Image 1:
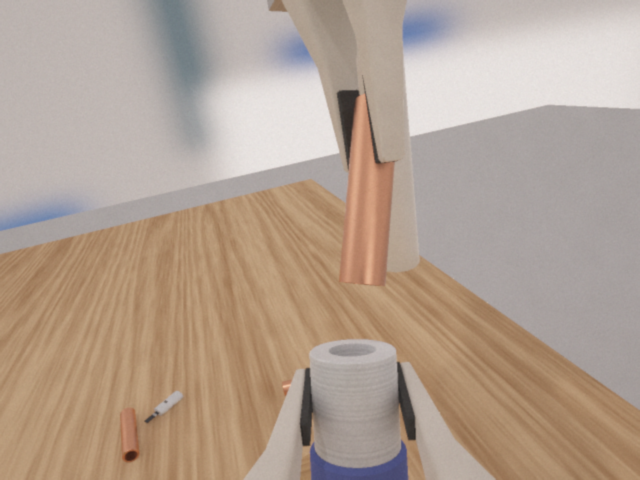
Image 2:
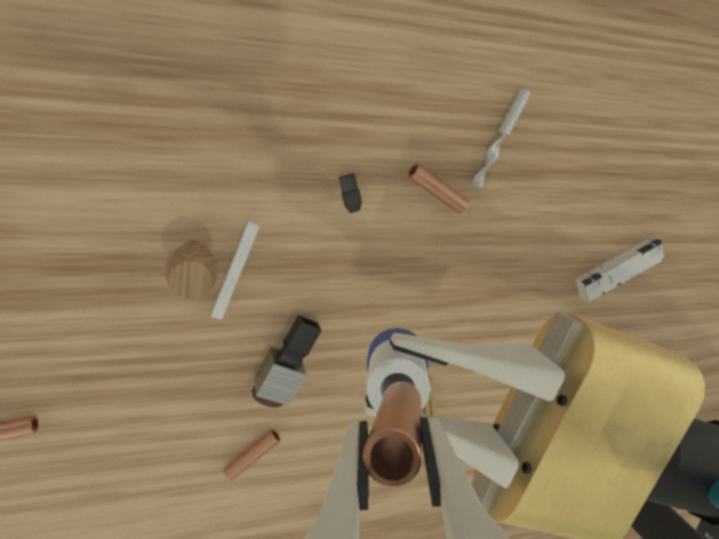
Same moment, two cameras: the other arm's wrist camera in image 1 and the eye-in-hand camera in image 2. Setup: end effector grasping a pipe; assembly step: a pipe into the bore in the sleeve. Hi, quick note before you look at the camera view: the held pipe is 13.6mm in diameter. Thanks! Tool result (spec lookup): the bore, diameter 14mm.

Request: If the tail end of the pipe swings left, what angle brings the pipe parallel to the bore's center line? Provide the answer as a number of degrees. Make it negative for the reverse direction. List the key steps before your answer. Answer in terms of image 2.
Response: Tip at x=402, y=400
50 mm back along its center line: x=393, y=449
If it were straight, that would be at x=406, y=486
The difference has a component of 11.4 px left
At about 4.1 px/mm, that's 11.4 / 4.1 = 2.8 mm
Its tail end leans asin(2.8 / 50) = 3° that way, so its tip points right
Answer: -3

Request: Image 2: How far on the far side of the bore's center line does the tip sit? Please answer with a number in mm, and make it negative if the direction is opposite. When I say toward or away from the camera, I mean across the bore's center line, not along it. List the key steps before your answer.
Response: Image 2: tip at x=402, y=400, bore at x=398, y=389
Image 1: tip at x=362, y=284, bore at x=352, y=349
Let g be the gap along the axis, d the offset away from image 2's camera, and s the offset to the right in image 2
s ≈ 1.3 mm
In image 2 it looks 3.9 mm out along the axis: 0.38 g + 0.92 d - 0.01 s = 3.9
In image 1 it looks 18.3 mm out along the axis: 0.97 g - 0.11 d - 0.24 s = 18.3
Solving: g = 18.8 mm, d = -3.5 mm
Answer: -3.5

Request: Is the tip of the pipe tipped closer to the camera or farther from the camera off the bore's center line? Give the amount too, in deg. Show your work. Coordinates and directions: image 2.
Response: If it were straight, the pipe would be seen about 24° from end-on
It's seen about 14° from end-on
Its tail end leans 24 - 14 = 10° closer to the camera, so its tip points farther from the camera
Answer: 10° farther
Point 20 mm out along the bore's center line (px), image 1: x=348, y=281
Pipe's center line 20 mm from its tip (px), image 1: x=367, y=216
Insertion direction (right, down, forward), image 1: [0.06, 1.00, 0.00]
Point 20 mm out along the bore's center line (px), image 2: x=398, y=412
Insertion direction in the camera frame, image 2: [0.07, -0.14, 0.99]
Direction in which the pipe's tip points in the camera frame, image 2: [0.13, 0.04, 0.99]
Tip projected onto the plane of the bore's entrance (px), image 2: x=401, y=380
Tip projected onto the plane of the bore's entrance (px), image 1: x=365, y=348
